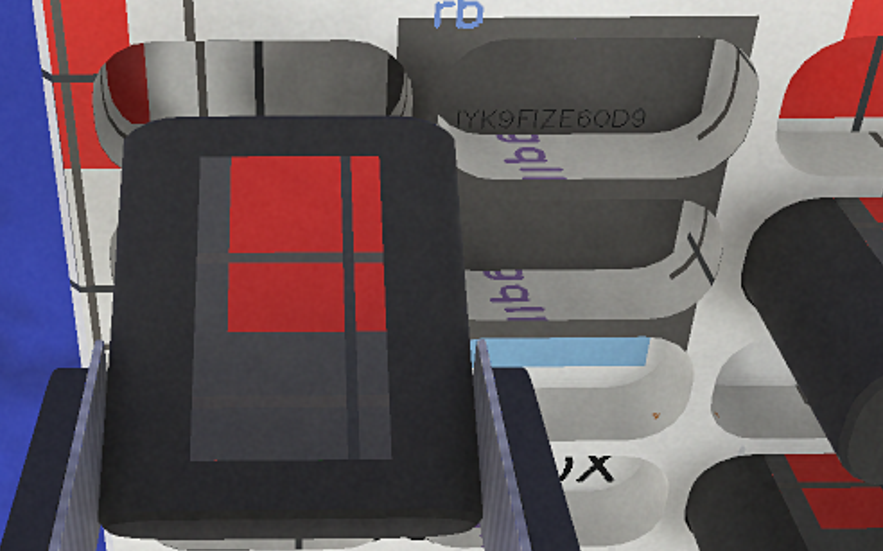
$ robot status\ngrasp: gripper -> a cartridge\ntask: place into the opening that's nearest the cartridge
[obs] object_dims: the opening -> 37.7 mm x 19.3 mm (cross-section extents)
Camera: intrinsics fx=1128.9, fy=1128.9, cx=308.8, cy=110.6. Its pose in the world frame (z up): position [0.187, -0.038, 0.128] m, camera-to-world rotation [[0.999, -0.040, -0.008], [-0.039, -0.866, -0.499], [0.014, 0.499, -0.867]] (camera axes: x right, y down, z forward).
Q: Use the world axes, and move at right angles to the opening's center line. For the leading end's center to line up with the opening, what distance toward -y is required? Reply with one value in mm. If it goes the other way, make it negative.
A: -0.1
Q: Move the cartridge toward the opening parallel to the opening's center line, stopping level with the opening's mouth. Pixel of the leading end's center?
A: [289, 113]
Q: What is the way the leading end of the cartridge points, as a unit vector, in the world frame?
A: [0.02, 0.55, -0.83]
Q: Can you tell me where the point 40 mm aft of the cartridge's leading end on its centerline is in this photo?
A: [290, 526]
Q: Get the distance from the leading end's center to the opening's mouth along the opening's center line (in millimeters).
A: 8.1 mm
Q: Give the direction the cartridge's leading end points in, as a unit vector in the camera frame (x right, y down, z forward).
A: [-0.01, -0.90, 0.45]
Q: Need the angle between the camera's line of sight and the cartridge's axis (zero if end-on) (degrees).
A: 65 deg
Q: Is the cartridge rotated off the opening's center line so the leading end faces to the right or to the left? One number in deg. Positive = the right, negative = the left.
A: -1
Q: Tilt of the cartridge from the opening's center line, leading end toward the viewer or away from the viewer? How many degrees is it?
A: Toward, 34 deg
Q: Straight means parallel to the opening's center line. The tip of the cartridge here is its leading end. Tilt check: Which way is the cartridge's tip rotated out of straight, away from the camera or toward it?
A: The tip is rotated 34° toward the camera.
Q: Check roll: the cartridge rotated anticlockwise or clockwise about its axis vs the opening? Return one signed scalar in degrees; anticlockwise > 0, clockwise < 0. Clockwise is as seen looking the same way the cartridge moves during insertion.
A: -1
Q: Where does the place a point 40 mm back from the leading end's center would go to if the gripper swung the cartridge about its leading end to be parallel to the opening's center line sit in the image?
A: [288, 408]
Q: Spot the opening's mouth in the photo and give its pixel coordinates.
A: [253, 113]
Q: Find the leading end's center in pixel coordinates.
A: [289, 149]
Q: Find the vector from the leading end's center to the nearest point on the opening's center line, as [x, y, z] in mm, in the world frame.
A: [-4.3, 0.1, 0.0]
